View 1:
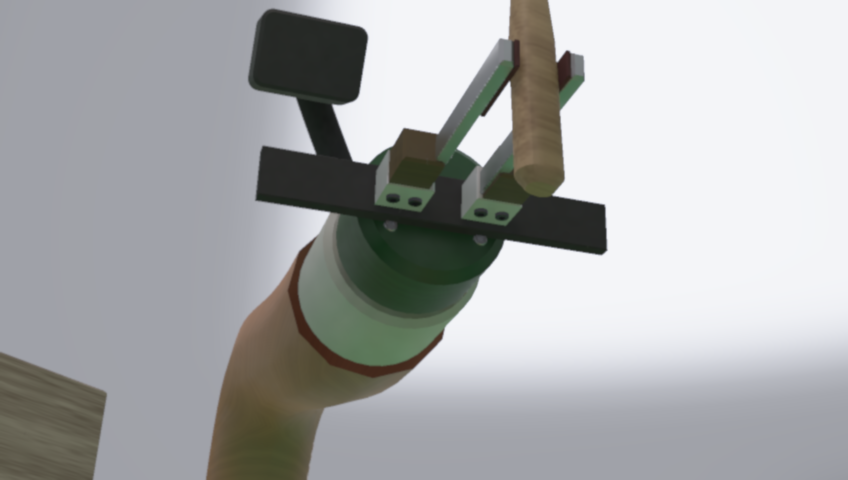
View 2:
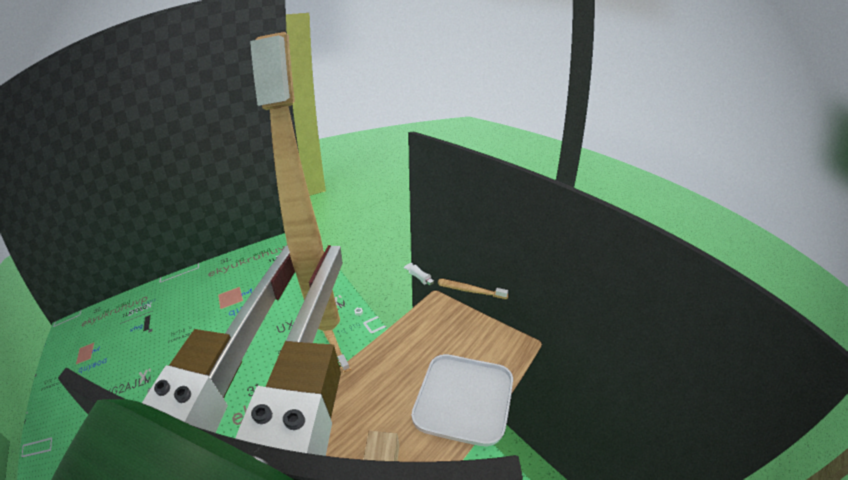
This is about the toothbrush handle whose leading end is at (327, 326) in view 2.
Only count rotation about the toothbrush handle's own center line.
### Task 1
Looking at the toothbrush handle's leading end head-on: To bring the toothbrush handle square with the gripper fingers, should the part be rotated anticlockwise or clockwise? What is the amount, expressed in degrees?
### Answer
Anticlockwise, 13°
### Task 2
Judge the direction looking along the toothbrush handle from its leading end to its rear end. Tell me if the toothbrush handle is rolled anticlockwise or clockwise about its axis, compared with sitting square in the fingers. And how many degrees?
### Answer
Clockwise, 13°
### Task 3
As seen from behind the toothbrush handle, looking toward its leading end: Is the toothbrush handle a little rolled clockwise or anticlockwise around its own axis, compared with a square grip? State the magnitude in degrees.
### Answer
Anticlockwise, 13°
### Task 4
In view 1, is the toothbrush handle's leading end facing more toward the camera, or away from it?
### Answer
Toward
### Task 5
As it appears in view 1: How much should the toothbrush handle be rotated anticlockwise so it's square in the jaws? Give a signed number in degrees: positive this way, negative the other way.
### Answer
13
